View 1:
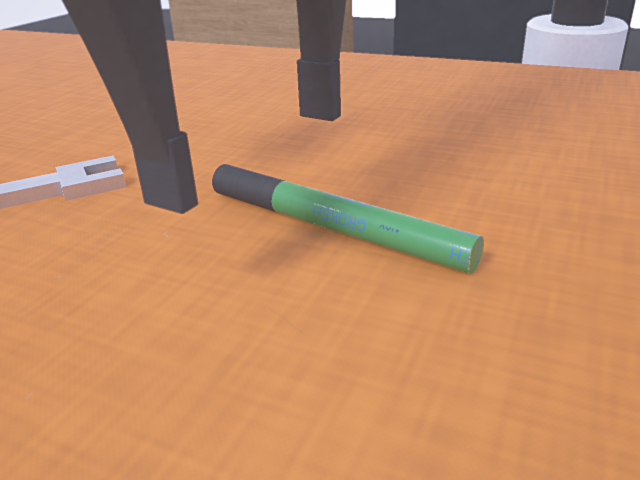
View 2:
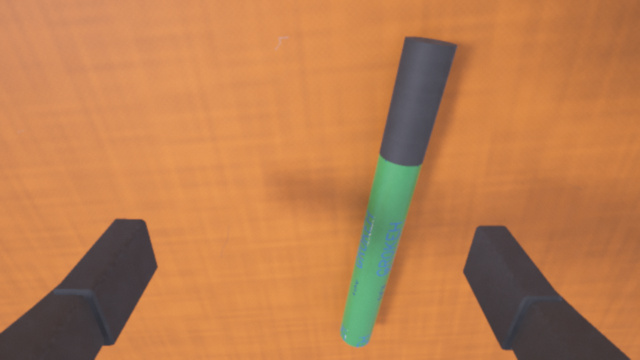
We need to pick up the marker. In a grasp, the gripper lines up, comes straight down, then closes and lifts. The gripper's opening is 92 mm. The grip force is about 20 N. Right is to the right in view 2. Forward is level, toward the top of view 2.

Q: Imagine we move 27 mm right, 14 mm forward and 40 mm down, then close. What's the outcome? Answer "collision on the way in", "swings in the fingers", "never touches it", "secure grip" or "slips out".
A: secure grip

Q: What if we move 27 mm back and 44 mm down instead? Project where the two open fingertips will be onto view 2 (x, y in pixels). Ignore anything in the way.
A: (209, 227) and (417, 230)

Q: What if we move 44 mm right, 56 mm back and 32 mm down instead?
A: (310, 294) and (513, 297)

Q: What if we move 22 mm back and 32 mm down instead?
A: (199, 235) and (428, 240)

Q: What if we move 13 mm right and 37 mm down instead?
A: (226, 180) and (464, 185)

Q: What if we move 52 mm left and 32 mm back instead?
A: (17, 319) and (293, 323)

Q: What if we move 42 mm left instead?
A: (5, 244) and (324, 250)
